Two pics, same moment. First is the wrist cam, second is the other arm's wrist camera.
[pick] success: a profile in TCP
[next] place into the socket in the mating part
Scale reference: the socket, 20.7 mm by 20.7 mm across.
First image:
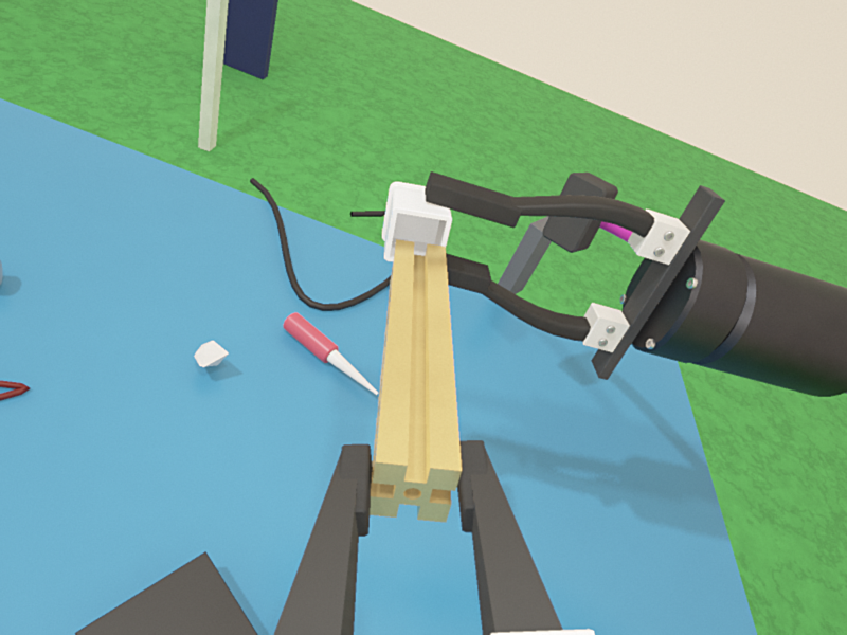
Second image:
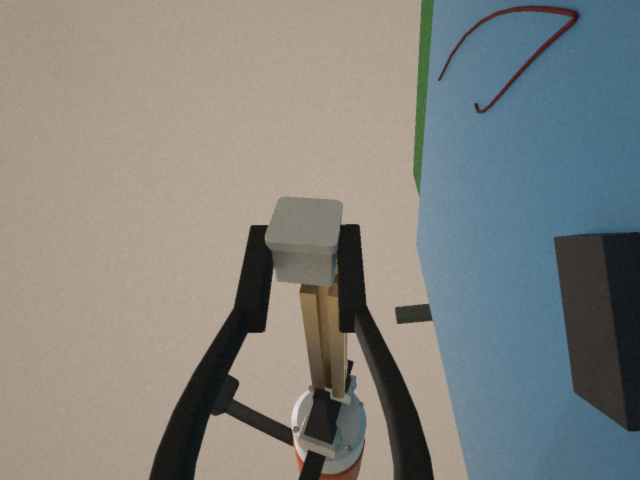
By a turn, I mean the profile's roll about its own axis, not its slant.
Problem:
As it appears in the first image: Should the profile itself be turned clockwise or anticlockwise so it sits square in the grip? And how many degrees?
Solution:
9 deg anticlockwise
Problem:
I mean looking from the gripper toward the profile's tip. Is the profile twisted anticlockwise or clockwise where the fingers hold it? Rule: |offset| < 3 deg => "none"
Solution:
clockwise
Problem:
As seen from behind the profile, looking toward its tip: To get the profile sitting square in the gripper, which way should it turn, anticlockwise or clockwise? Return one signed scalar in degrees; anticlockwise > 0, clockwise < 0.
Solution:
+9
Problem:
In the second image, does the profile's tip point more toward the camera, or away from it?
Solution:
toward
